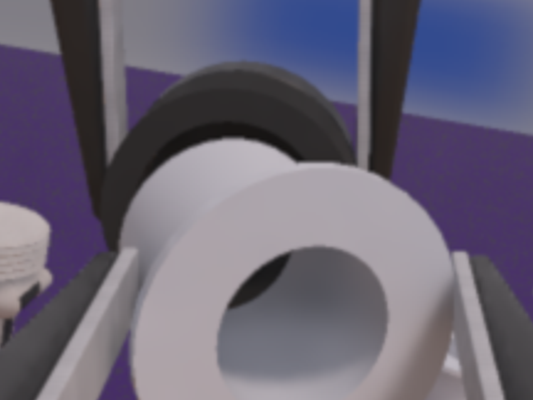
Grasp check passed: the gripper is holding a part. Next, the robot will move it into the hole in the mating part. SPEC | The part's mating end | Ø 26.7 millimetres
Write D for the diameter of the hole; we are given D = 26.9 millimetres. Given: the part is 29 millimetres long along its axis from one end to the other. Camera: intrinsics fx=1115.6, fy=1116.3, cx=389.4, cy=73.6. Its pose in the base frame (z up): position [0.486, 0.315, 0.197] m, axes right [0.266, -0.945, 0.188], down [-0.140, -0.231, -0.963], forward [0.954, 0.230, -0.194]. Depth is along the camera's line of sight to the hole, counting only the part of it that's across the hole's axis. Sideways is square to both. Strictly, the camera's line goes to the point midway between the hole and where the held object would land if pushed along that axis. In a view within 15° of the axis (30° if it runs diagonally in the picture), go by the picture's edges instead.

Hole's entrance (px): (228, 213)
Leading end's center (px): (224, 240)
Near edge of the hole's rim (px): (260, 127)
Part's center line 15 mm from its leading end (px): (262, 283)
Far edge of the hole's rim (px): (198, 297)
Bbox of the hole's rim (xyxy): [134, 122, 322, 302]
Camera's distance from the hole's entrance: 16.1 cm
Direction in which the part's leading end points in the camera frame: [-0.42, -0.20, 0.88]
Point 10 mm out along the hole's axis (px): (220, 236)
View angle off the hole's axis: 18.9 deg
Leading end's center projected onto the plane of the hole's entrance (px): (237, 203)
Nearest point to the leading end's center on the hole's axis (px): (214, 251)
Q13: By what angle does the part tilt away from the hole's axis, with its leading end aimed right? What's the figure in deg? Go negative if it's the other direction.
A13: -22.7
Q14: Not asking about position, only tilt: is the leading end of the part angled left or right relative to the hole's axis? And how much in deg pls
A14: 22.7 deg left
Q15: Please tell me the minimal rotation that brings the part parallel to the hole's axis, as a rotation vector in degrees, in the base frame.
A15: [0, -2, -24]
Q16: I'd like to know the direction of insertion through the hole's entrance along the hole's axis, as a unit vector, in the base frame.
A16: [0.96, 0.29, -0.02]
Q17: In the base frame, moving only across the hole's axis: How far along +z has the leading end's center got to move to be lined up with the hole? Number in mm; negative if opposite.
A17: -1.7
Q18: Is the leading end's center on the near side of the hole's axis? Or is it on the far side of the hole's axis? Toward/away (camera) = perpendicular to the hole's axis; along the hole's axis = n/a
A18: Near side
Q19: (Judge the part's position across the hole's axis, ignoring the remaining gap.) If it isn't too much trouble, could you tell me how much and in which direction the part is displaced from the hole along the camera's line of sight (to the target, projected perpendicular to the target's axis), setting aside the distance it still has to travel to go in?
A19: 1.8 mm toward the camera
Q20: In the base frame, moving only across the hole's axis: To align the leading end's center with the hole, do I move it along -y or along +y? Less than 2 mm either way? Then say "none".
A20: none
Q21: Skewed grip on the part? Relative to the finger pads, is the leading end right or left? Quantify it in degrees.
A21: 23.6 deg left
